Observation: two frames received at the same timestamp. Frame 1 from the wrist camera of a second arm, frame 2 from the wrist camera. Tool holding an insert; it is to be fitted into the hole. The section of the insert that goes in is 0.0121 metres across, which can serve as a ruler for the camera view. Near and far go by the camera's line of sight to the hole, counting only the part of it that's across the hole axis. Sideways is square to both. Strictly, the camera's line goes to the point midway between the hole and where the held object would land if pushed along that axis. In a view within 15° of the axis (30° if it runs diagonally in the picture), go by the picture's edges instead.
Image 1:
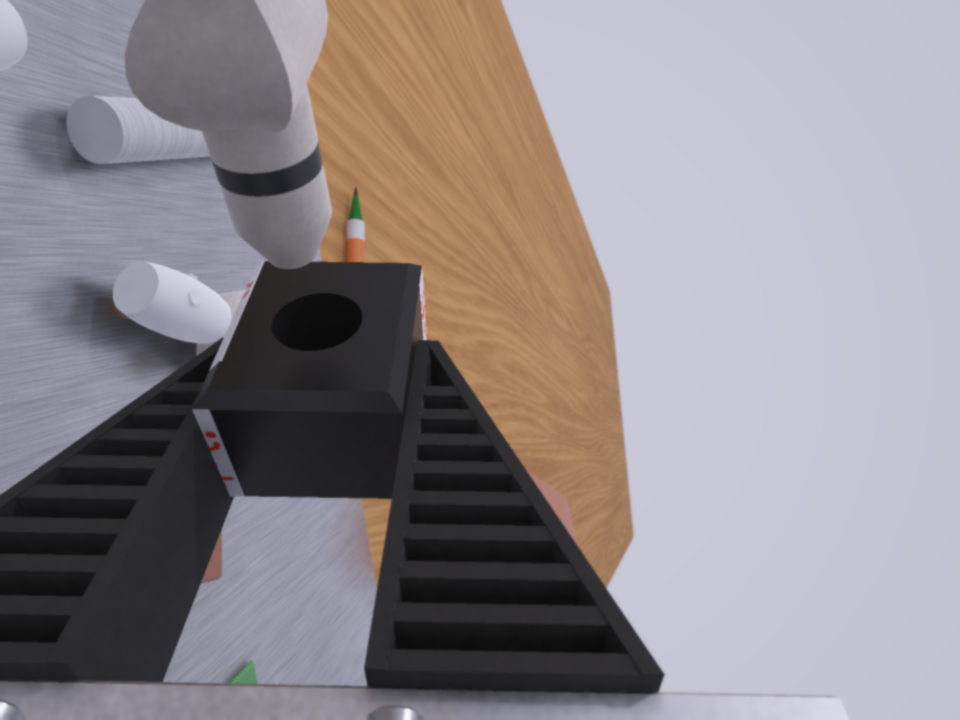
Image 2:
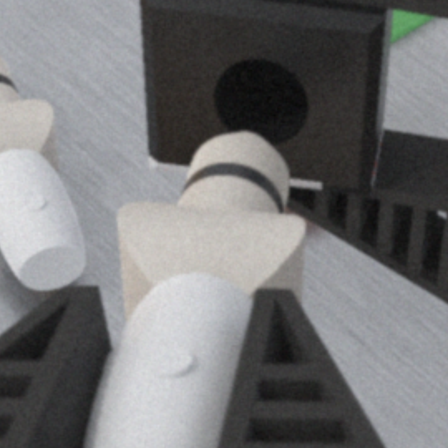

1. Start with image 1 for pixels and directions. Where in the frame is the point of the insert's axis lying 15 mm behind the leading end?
(265, 149)
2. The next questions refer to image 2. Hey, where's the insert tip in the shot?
(246, 153)
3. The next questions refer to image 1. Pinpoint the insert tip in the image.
(292, 254)
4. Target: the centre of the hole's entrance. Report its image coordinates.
(317, 320)
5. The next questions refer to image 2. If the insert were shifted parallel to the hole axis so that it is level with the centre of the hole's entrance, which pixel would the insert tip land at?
(262, 112)
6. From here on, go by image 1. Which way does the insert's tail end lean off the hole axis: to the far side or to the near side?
Near side
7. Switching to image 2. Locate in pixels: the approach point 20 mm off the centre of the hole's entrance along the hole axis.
(232, 178)
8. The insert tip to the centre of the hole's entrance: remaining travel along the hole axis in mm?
11.5 mm
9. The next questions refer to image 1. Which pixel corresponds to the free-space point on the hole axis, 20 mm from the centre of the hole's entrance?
(290, 195)
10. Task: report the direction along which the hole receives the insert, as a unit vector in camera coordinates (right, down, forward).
[0.00, 0.72, 0.69]
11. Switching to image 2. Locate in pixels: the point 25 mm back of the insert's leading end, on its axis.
(216, 267)
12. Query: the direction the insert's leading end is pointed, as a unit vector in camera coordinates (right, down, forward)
[0.01, -0.63, 0.78]
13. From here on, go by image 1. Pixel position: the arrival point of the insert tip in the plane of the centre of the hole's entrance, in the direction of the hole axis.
(308, 321)
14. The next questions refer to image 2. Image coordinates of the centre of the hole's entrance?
(261, 103)
